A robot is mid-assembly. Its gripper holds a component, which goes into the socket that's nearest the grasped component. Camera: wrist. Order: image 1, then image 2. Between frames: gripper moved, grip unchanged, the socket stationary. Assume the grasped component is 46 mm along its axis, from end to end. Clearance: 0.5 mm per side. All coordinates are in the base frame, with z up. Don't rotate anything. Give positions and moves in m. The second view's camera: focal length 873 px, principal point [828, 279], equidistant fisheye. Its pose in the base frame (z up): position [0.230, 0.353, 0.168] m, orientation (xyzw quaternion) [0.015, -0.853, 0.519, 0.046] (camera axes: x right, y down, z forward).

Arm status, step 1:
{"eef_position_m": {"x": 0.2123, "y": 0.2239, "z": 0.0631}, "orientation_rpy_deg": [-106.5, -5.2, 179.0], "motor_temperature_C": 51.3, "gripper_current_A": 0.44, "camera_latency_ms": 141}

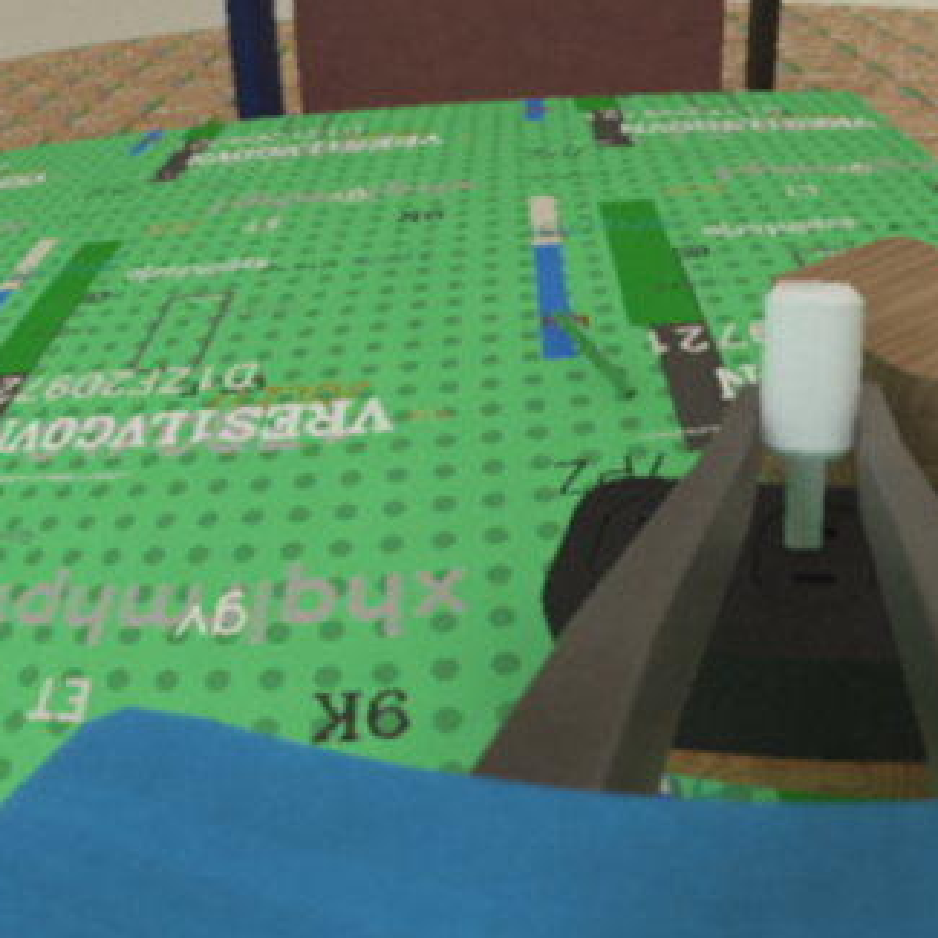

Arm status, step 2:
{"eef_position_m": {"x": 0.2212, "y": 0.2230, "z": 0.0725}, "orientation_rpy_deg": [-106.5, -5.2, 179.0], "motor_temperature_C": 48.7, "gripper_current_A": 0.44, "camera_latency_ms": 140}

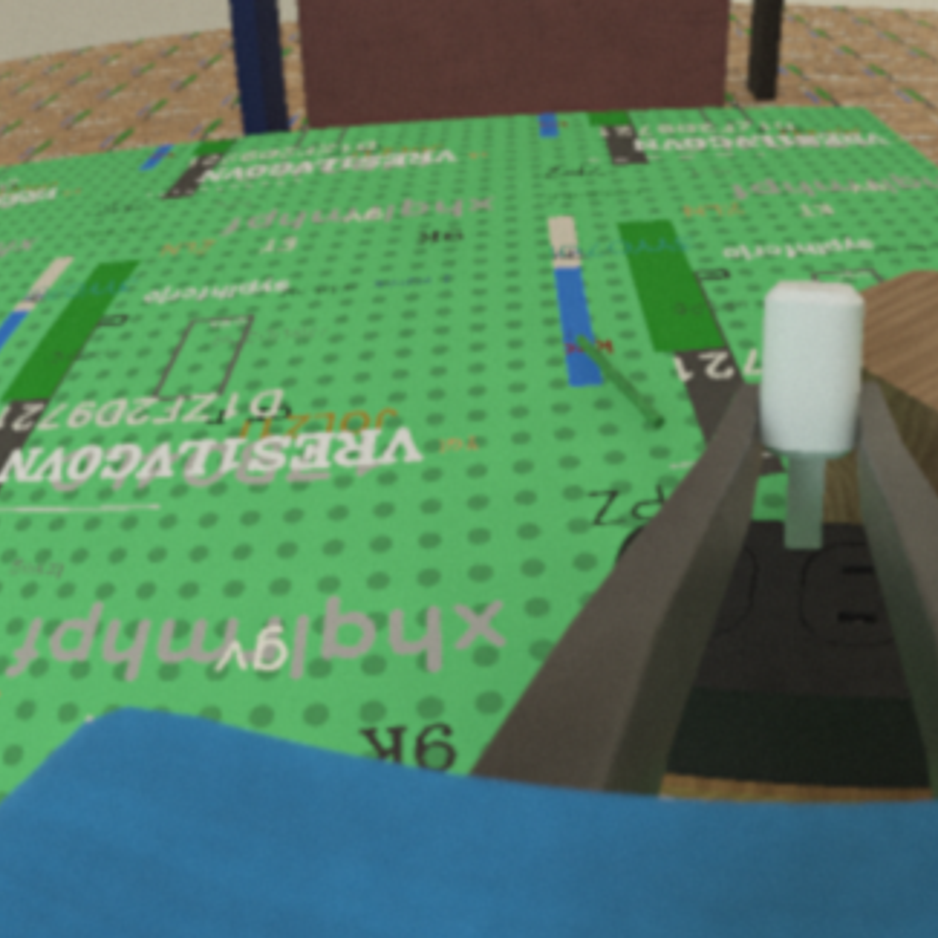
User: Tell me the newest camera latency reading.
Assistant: 140 ms
